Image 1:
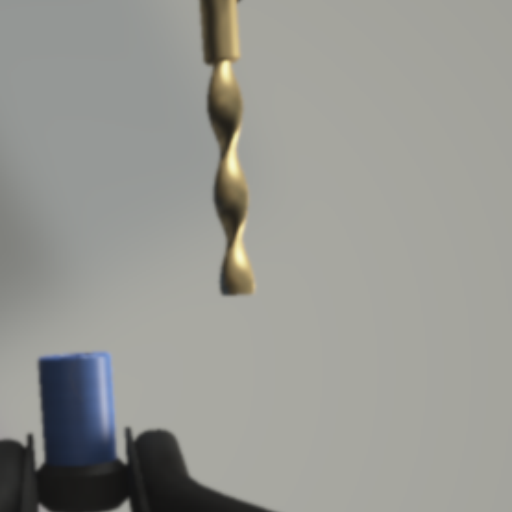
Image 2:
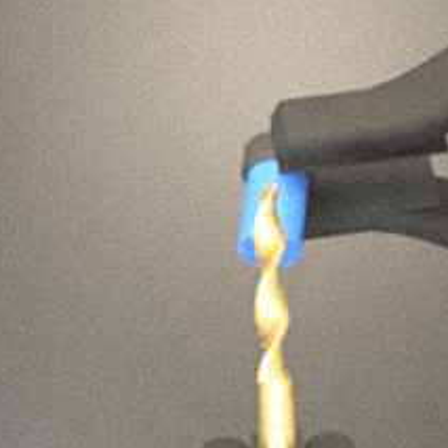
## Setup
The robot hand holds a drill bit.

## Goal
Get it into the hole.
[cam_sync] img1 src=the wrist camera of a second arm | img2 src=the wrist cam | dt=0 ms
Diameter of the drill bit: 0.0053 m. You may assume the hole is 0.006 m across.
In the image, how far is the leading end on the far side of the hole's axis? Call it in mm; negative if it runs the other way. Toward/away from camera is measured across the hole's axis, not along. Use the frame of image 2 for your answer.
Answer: -25.6

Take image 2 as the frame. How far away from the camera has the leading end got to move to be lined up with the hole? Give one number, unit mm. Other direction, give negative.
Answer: 25.6

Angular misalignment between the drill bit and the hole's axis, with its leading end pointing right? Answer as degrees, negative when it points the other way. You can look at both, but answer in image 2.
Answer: -7

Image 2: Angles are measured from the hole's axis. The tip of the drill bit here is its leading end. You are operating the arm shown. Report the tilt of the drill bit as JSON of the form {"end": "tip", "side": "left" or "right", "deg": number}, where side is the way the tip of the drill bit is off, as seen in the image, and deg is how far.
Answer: {"end": "tip", "side": "left", "deg": 7}
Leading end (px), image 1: [237, 294]
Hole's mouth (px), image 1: [73, 354]
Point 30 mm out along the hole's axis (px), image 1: [60, 160]
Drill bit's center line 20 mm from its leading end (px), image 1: [228, 161]
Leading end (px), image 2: [268, 193]
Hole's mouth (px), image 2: [269, 251]
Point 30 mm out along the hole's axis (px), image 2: [252, 395]
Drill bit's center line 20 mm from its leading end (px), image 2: [272, 301]
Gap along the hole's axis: 7.7 mm
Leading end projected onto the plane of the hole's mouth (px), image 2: [273, 156]
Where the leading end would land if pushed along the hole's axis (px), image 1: [240, 344]
